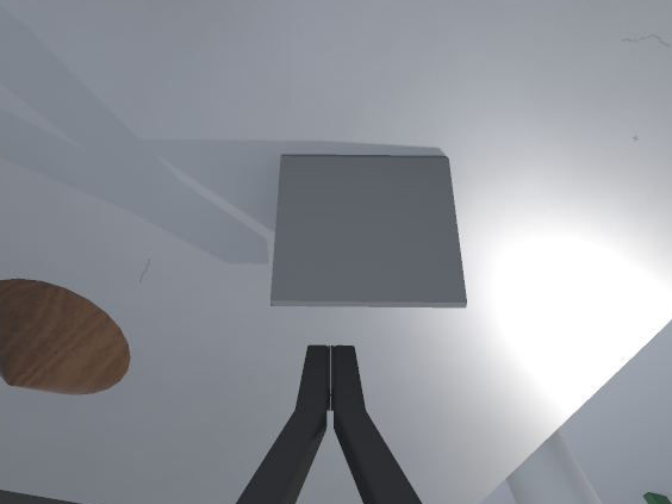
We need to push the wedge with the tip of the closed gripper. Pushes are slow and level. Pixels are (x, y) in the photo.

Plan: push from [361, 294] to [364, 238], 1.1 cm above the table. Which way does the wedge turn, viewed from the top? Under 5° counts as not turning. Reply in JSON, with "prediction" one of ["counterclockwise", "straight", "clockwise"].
{"prediction": "straight"}
